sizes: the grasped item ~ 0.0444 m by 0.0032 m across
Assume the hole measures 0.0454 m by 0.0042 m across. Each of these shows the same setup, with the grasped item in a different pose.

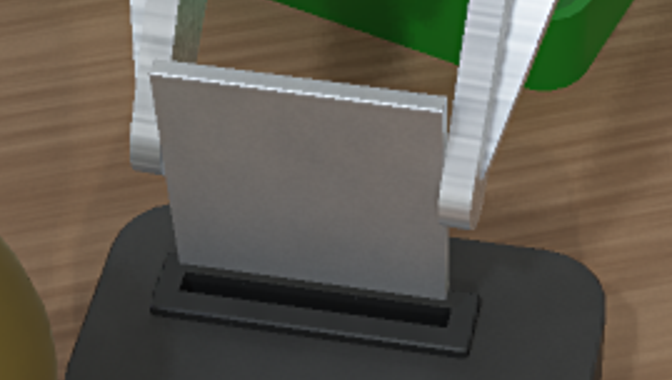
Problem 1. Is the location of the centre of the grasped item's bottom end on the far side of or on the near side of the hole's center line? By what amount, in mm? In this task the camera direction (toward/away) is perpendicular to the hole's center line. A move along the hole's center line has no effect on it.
0 mm

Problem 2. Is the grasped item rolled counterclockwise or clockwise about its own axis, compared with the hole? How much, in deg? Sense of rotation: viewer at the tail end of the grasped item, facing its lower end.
0 degrees

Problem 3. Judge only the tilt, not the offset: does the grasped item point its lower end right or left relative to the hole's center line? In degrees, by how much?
0 degrees

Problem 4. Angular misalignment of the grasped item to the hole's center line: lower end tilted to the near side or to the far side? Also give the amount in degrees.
0 degrees

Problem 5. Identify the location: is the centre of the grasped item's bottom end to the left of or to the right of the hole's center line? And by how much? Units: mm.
0 mm
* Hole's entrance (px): (314,299)
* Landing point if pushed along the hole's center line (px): (316,299)
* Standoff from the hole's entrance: 6 mm

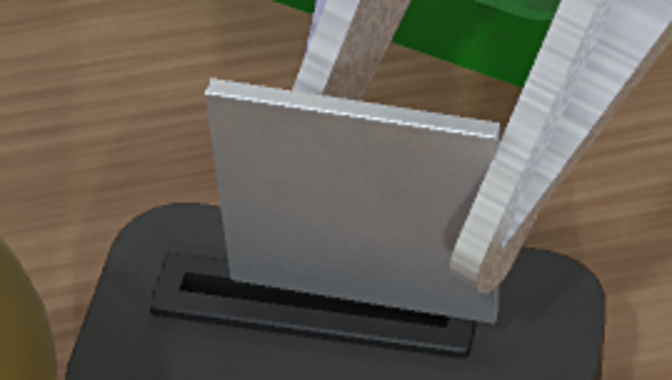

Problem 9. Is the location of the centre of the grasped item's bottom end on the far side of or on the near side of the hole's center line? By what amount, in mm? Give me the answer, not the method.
Near side, 3 mm

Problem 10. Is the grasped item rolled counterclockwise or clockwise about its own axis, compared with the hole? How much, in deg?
Clockwise, 2 degrees

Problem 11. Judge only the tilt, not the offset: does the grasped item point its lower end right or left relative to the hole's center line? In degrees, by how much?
0 degrees

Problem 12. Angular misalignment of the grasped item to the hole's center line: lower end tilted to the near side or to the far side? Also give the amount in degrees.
0 degrees

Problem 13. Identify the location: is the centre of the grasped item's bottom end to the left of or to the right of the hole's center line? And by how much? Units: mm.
Right, 8 mm
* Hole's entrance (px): (314,299)
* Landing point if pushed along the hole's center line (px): (364,308)
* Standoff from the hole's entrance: 3 mm
